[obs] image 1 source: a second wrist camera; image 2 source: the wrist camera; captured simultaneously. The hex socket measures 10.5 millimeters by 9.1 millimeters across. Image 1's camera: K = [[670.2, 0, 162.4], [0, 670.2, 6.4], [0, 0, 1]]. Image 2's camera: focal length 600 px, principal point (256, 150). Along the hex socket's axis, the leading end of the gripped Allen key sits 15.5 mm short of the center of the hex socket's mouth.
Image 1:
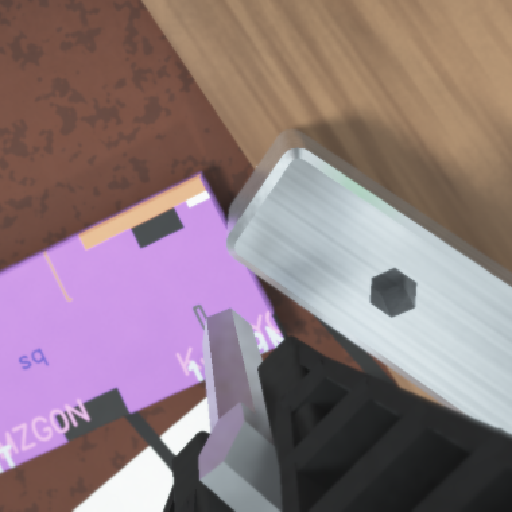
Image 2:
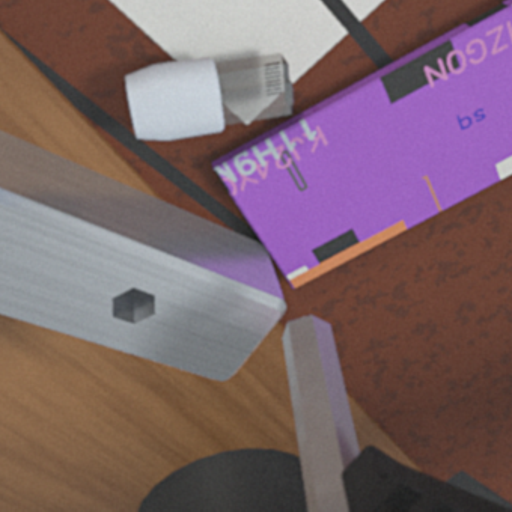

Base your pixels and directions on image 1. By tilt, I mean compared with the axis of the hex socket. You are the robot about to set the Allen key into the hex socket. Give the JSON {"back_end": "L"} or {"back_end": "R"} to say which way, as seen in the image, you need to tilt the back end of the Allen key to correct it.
{"back_end": "L"}

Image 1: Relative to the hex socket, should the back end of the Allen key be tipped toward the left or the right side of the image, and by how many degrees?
Toward the left side, 7 degrees

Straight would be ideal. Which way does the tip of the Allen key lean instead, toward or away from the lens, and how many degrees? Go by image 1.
Away from the lens, 6°

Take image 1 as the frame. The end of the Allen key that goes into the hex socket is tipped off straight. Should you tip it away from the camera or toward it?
toward

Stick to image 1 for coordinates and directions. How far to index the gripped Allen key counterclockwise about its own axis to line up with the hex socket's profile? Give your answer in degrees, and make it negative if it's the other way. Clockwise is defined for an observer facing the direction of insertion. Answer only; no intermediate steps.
5
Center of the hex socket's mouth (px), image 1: (393, 292)
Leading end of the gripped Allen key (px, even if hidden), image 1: (226, 333)
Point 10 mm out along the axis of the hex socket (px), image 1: (404, 315)
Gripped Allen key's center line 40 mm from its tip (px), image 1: (248, 446)
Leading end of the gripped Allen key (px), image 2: (305, 328)
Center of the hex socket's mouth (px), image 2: (133, 306)
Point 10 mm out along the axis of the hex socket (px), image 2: (134, 341)
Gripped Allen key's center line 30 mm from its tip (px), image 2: (335, 484)
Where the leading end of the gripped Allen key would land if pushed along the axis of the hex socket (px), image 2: (287, 277)
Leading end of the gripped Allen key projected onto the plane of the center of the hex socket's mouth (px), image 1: (229, 297)

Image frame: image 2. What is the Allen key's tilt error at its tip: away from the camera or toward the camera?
The tip is off by 7° toward the camera.

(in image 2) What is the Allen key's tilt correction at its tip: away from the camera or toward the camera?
The tip needs 7° away from the camera.
